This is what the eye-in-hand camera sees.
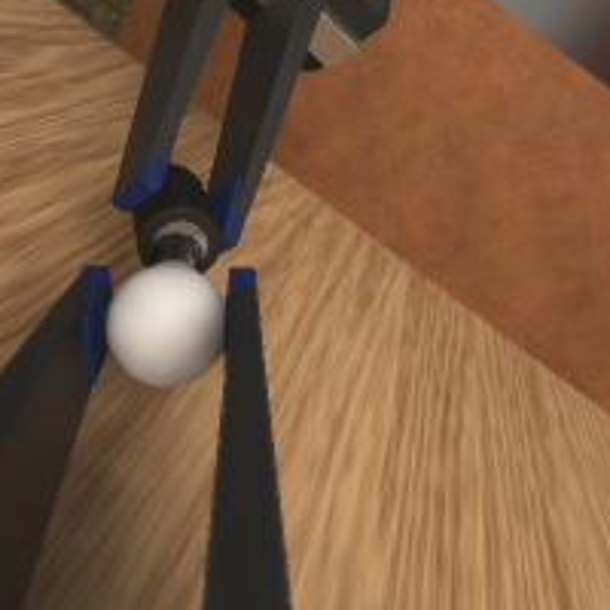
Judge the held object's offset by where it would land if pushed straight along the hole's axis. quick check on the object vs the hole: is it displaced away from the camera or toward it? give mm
toward the camera, 3.1 mm

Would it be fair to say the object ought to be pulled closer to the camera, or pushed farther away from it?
pushed

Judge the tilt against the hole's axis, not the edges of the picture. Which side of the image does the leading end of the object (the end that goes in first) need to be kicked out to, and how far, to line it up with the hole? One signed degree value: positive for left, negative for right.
11°

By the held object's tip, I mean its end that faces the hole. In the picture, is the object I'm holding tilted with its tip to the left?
No

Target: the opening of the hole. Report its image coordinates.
(180, 246)

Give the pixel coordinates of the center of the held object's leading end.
(177, 253)

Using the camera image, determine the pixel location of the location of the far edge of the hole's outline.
(186, 269)

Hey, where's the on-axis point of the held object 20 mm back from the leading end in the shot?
(171, 298)

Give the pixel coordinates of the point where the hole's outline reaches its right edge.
(207, 239)

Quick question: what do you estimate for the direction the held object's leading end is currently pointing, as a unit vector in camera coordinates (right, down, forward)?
[-0.03, -0.59, 0.81]

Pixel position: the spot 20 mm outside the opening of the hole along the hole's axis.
(190, 284)

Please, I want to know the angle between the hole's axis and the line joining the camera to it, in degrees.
30°

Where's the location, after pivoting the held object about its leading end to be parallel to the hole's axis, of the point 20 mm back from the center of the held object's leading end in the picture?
(188, 294)

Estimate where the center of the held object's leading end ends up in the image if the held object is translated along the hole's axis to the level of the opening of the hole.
(173, 238)
